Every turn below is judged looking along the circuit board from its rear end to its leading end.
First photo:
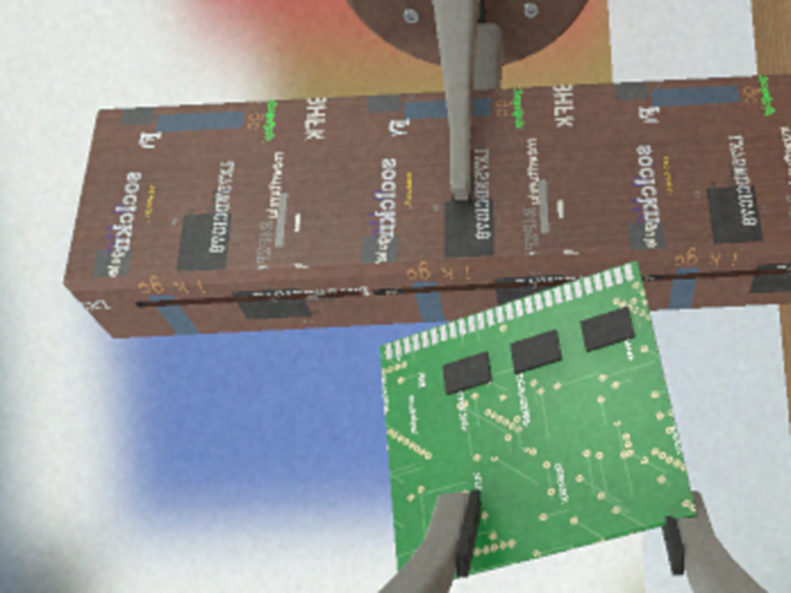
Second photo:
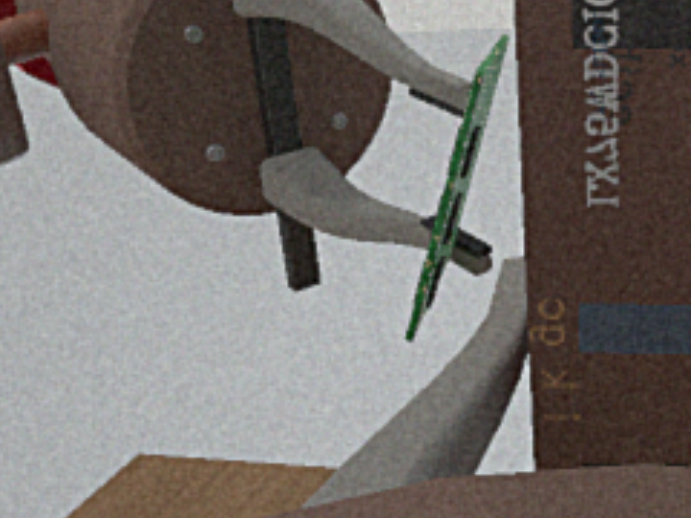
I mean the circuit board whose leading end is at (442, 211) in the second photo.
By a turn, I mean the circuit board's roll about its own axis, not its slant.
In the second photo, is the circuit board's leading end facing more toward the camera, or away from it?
Toward
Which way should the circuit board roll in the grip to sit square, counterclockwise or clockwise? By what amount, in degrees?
Clockwise, 17°
